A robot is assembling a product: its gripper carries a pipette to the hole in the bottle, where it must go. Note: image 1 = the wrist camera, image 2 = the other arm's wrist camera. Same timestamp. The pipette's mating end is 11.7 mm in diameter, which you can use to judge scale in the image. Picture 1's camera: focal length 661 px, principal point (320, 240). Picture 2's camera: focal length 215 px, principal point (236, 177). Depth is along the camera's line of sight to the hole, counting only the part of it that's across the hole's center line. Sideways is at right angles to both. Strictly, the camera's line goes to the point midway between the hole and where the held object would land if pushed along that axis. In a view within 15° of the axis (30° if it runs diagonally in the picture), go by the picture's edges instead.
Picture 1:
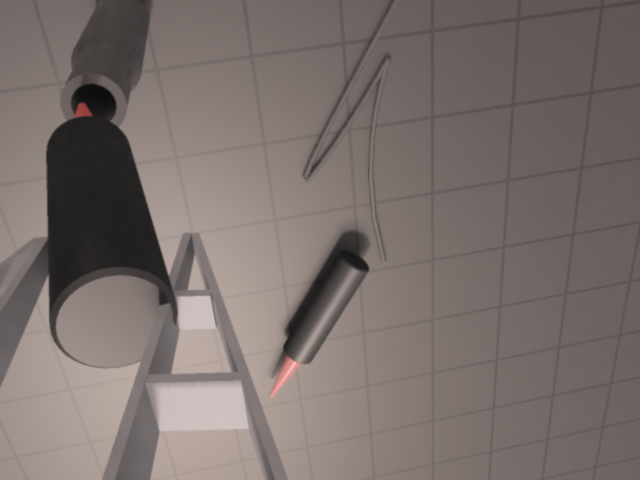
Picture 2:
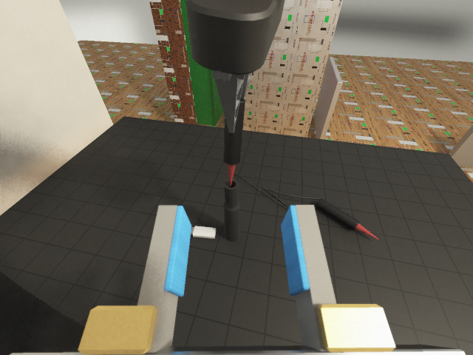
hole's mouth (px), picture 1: (93, 105)
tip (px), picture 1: (82, 106)
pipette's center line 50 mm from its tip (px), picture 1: (92, 172)
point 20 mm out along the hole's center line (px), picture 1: (86, 127)
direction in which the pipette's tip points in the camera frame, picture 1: [-0.34, -0.49, 0.80]
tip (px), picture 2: (230, 184)
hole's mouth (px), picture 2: (231, 184)
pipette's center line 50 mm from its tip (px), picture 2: (232, 152)
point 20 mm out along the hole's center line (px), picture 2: (230, 173)
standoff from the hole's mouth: 1.4 mm
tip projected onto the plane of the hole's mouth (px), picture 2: (230, 185)
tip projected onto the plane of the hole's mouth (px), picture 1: (82, 105)
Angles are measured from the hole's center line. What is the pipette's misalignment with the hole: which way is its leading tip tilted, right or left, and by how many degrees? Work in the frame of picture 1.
Left, 8.7 degrees
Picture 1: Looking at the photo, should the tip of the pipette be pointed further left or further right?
It should be pointed further right.
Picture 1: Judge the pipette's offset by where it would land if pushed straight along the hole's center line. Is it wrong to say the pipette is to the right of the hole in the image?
Yes
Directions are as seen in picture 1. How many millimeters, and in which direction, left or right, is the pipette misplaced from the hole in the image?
3.0 mm, left
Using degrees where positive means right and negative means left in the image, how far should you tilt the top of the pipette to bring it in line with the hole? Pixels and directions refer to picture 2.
-4.0°
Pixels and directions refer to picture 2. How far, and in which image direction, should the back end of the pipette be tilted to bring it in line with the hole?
4.0° to the left
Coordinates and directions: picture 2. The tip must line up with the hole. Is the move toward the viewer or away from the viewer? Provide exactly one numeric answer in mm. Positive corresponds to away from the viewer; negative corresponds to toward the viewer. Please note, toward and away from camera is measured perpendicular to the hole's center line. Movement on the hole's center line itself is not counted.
3.0
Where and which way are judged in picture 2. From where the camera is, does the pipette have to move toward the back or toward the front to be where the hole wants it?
back
